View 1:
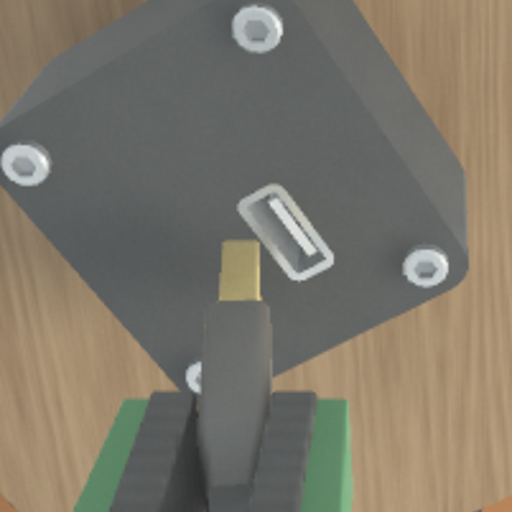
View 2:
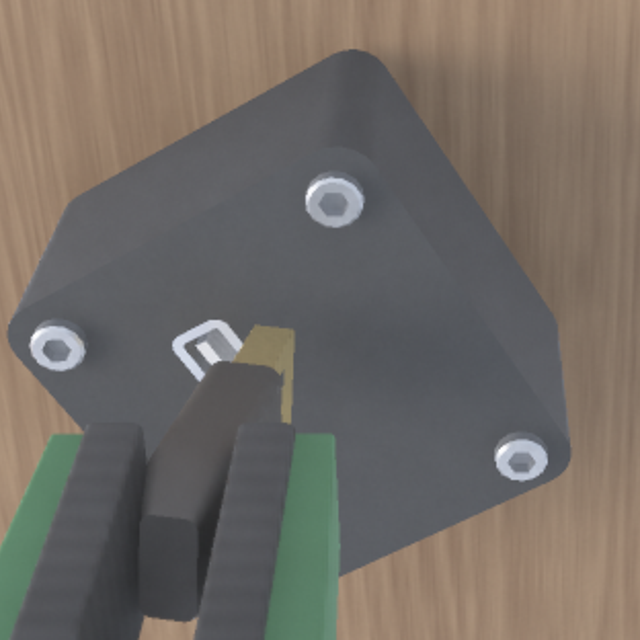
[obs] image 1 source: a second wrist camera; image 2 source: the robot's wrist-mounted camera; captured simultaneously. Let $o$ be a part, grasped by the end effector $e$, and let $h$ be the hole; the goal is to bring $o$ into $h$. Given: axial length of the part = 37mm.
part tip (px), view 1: [242, 273]
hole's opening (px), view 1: [286, 233]
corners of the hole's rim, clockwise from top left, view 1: [245, 206], [275, 190], [327, 259], [297, 274]
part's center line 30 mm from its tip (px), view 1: [235, 460]
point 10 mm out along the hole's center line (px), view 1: [276, 274]
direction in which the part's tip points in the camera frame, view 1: [-0.12, -0.61, 0.79]
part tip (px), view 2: [272, 377]
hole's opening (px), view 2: [230, 374]
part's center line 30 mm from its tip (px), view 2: [191, 525]
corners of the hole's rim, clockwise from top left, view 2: [181, 345], [217, 326], [279, 404], [244, 421]
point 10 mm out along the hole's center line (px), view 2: [217, 431]
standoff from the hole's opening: 4.8 mm
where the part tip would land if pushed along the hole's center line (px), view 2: [277, 350]
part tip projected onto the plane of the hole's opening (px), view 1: [247, 254]
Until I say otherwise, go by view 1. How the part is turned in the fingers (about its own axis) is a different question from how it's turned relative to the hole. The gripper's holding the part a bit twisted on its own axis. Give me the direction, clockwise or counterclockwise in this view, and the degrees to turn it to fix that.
Counterclockwise, 4°
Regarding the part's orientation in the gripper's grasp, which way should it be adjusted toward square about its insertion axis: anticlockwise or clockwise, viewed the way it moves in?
Anticlockwise
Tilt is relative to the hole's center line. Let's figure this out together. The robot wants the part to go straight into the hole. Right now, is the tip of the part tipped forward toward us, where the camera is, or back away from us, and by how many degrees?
Forward toward us, 9 degrees.
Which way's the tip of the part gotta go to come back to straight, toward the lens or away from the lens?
Away
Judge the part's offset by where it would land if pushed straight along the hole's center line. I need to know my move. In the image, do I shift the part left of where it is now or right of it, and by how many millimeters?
Right of it, 4.3 mm
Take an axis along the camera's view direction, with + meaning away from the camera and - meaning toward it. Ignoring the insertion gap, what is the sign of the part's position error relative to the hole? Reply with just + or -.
+
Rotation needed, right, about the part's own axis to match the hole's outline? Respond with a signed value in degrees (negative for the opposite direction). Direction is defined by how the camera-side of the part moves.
-34
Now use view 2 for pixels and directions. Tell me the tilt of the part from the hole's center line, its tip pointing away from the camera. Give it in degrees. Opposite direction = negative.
+9
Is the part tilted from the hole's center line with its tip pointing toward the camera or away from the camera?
away
